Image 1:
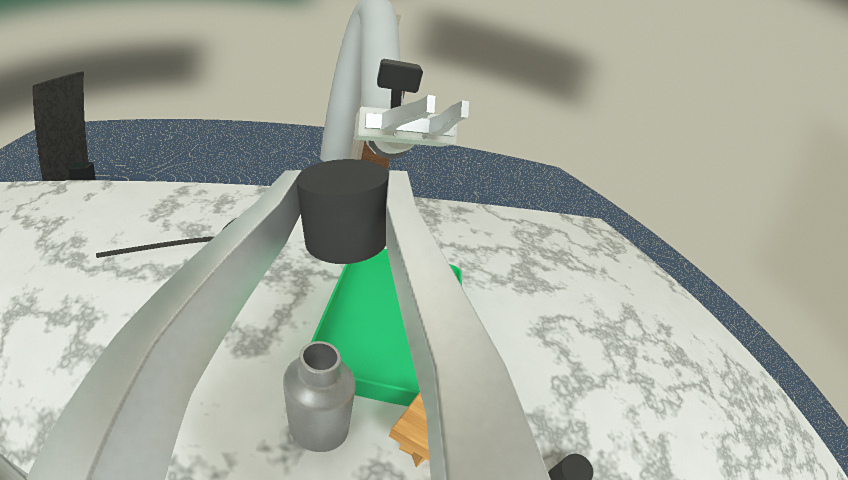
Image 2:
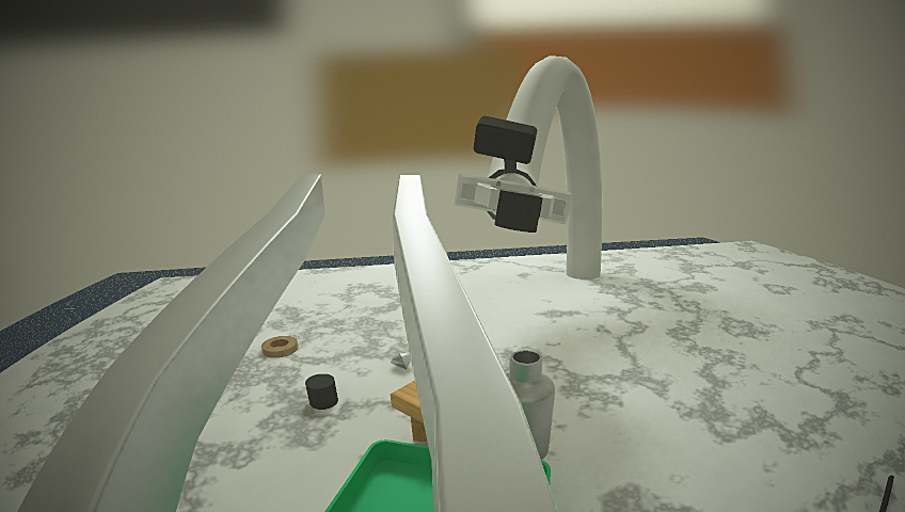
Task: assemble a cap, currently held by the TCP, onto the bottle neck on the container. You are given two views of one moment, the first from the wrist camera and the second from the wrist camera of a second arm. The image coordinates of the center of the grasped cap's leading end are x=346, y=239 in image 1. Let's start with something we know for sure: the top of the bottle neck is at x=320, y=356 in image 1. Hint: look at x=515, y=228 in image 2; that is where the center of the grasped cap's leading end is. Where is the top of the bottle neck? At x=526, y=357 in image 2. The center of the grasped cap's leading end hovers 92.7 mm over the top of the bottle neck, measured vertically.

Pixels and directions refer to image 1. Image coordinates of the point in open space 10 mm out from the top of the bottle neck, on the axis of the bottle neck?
x=320, y=345

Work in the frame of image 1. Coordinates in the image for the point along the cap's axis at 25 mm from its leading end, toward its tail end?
x=342, y=175

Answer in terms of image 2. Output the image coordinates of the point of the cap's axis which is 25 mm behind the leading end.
x=521, y=193

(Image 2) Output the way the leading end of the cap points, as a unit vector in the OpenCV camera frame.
[-0.15, 0.97, 0.19]

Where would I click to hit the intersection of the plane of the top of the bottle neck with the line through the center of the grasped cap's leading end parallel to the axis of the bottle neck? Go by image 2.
x=514, y=346

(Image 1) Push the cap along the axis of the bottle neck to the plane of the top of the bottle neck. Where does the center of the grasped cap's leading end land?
x=330, y=384

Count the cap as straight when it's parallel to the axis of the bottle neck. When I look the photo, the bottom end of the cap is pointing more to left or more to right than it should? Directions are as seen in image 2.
left

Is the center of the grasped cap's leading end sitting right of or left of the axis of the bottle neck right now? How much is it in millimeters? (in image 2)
Left, 10 mm

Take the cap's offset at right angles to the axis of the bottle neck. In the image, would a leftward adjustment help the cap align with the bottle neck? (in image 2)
No

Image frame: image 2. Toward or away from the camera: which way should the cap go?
Toward the camera

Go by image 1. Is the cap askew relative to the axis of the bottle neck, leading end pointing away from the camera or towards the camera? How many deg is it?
Away, 2°
